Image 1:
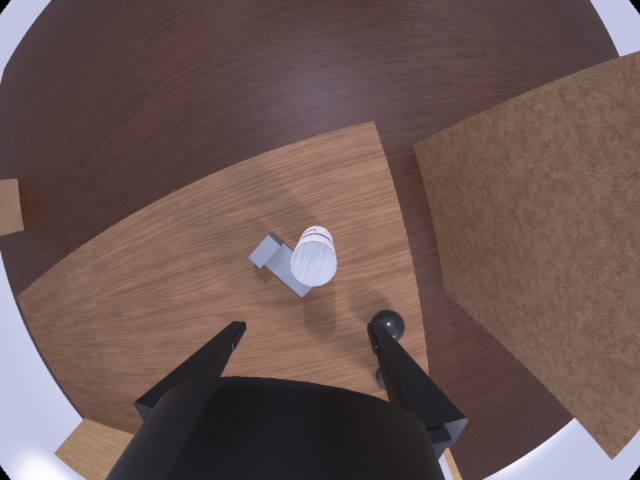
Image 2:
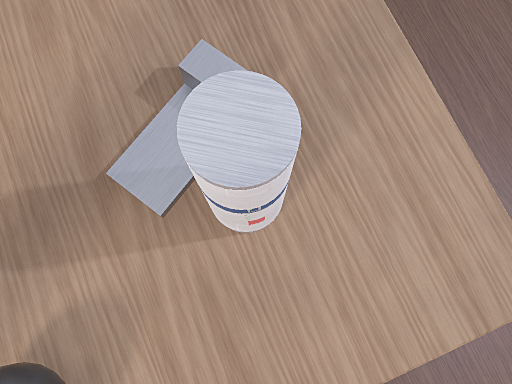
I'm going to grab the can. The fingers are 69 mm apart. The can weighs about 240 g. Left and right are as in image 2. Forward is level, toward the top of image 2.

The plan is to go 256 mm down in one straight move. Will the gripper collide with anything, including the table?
Yes.
